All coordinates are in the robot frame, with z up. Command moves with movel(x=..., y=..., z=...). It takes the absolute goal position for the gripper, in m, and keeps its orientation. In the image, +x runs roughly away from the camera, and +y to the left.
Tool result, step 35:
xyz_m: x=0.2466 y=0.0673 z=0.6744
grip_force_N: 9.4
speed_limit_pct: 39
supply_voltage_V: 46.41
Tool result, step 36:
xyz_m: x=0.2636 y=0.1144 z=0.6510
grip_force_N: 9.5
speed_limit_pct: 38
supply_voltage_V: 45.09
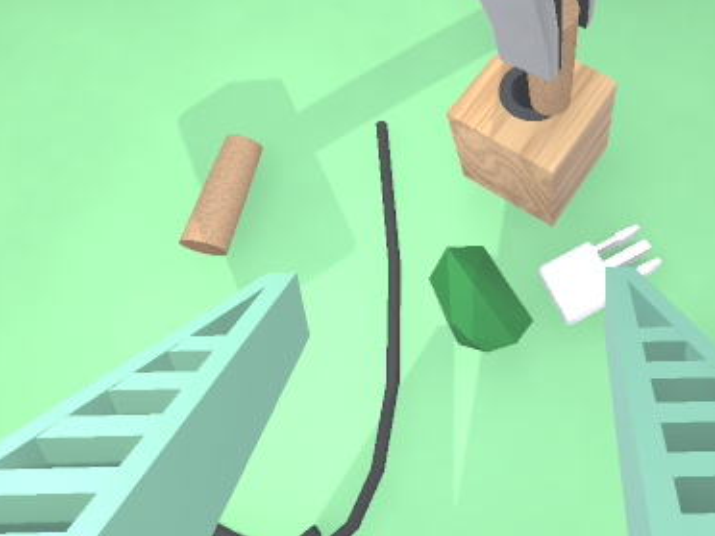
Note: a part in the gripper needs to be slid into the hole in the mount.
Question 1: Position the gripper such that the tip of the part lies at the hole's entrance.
movel(x=0.2688, y=0.1204, z=0.6483)

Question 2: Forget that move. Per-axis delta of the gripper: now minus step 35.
x=0.0170 y=0.0471 z=-0.0234

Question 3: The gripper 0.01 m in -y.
movel(x=0.2636, y=0.1044, z=0.6510)
